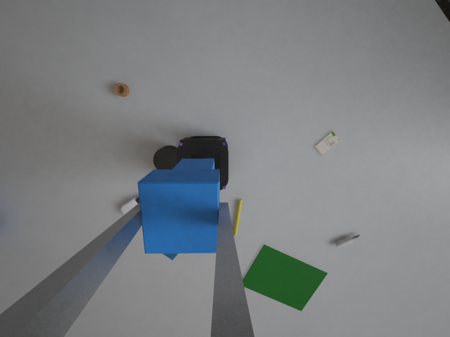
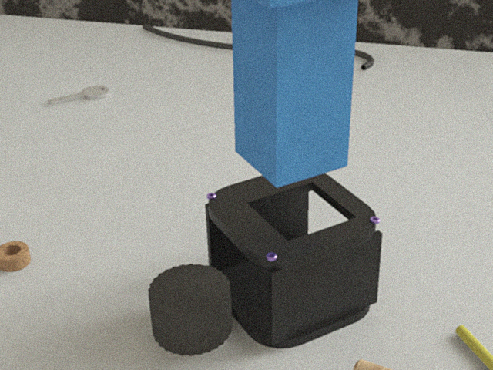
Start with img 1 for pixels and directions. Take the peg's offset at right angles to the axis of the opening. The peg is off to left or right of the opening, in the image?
Left

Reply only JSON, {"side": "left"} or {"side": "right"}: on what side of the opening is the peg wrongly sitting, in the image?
{"side": "left"}
